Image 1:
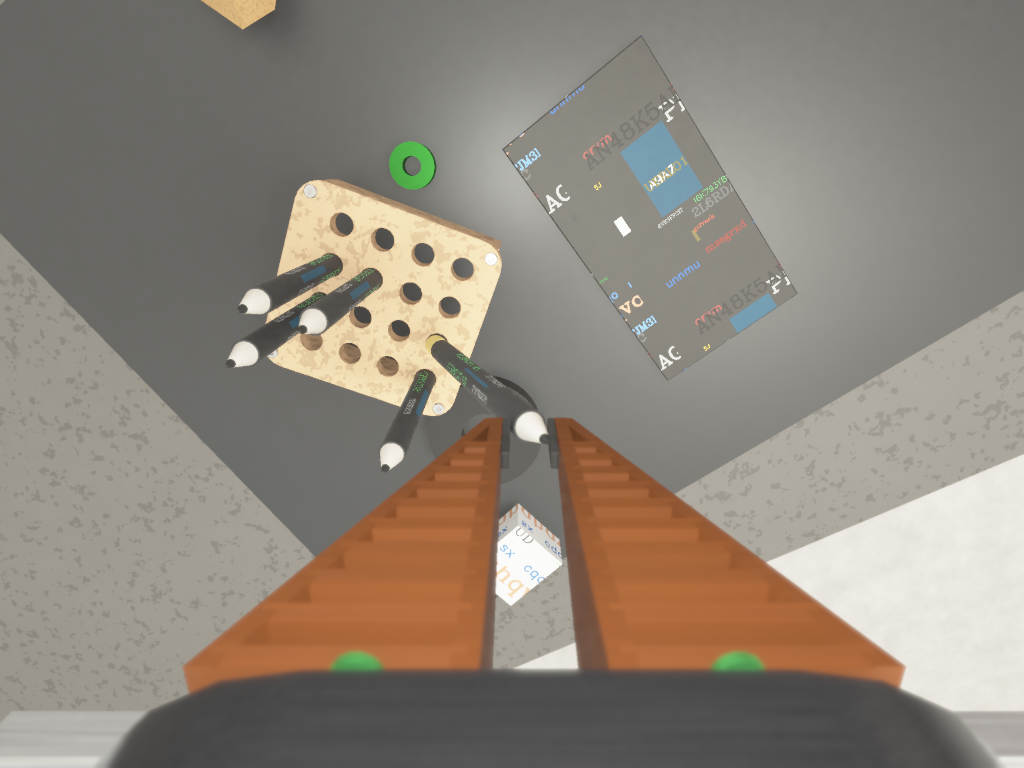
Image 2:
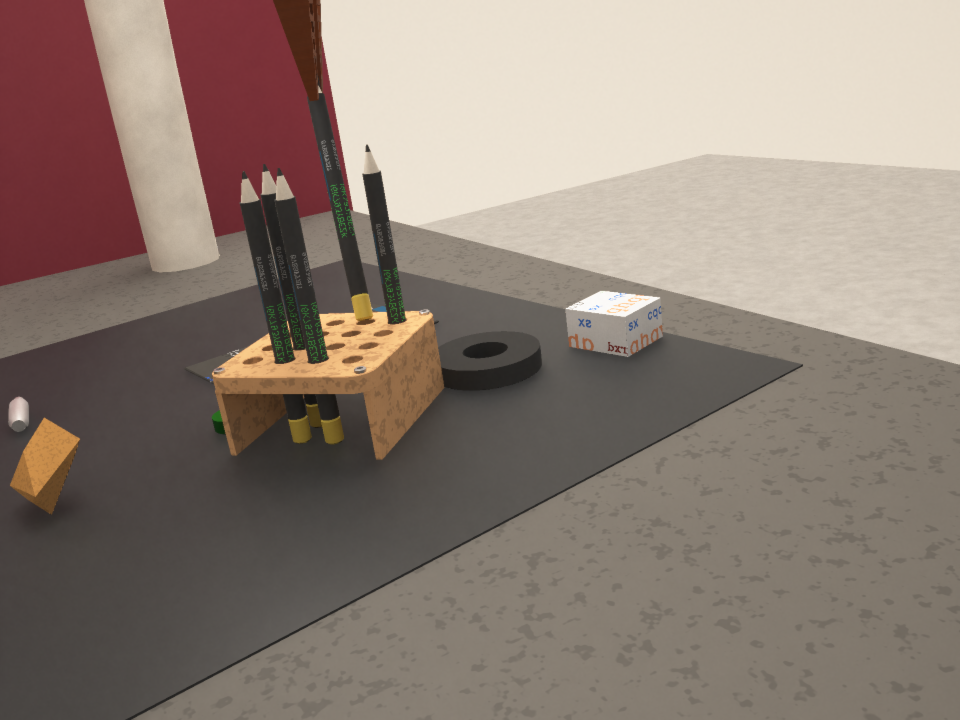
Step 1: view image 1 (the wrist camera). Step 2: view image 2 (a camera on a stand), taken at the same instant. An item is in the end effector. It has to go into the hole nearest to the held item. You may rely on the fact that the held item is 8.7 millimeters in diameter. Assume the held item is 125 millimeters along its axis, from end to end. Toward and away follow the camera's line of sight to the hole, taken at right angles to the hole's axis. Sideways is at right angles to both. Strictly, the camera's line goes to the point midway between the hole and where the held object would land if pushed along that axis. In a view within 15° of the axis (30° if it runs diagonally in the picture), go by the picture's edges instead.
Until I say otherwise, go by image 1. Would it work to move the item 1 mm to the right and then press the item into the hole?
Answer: No. Swing the item's rear end 15.5° to the left and 13.4° away from the viewer, pivoting on its leading end. Then make that move, and guide it straight in.
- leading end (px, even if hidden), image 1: (434, 344)
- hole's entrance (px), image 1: (437, 344)
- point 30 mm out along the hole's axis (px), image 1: (426, 366)
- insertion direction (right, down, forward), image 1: [0.00, -0.34, 0.94]
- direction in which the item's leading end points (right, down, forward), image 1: [-0.34, -0.24, 0.91]
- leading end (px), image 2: (365, 319)
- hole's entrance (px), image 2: (365, 321)
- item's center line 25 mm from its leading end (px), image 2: (354, 269)
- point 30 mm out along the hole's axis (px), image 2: (354, 262)
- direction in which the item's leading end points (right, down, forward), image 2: [0.22, 0.98, 0.00]
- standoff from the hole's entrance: 1 mm
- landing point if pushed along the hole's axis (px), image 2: (365, 322)
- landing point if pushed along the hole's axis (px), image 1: (435, 344)
